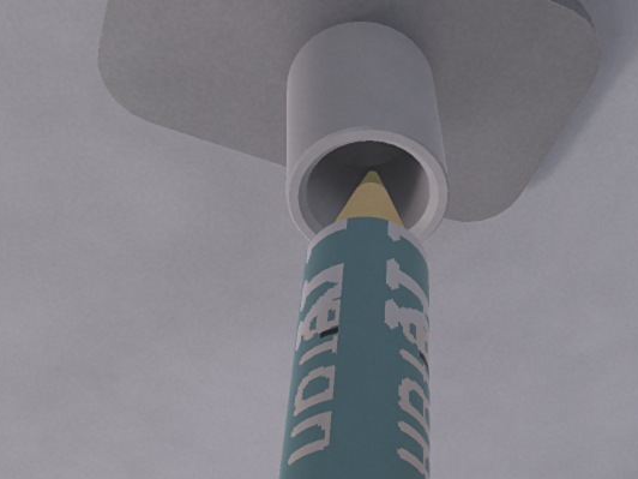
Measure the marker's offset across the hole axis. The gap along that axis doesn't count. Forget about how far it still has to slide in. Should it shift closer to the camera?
No
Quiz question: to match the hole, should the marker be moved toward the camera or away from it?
Away from it
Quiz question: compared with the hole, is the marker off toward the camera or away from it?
Toward it
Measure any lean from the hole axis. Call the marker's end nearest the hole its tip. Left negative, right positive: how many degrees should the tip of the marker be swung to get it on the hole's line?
-5°
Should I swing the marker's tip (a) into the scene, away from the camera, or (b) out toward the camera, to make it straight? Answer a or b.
b
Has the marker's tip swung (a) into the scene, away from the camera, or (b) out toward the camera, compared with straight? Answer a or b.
a
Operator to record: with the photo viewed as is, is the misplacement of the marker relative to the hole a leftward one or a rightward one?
Rightward
